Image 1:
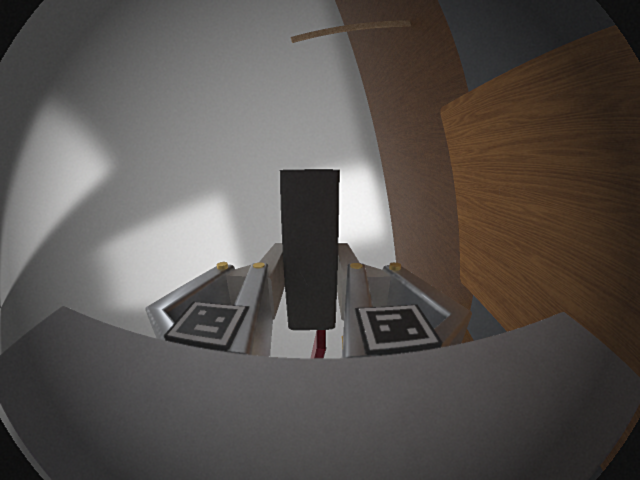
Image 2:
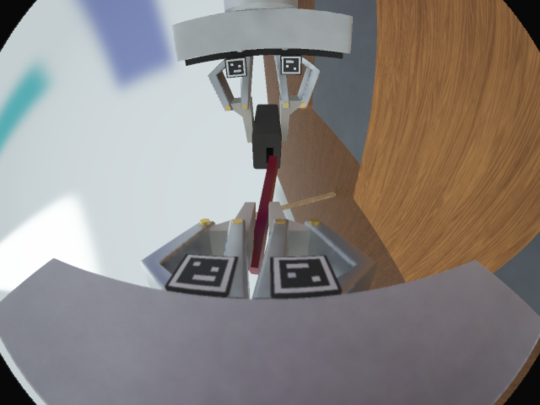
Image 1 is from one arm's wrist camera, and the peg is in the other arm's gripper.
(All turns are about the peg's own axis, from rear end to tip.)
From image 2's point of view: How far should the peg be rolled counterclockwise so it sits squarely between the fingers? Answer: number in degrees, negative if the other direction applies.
-2
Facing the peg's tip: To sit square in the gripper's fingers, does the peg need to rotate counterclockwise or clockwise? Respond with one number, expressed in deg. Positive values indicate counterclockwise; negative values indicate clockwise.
2
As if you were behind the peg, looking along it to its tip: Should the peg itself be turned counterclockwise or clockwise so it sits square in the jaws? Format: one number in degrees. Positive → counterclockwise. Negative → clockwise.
-2
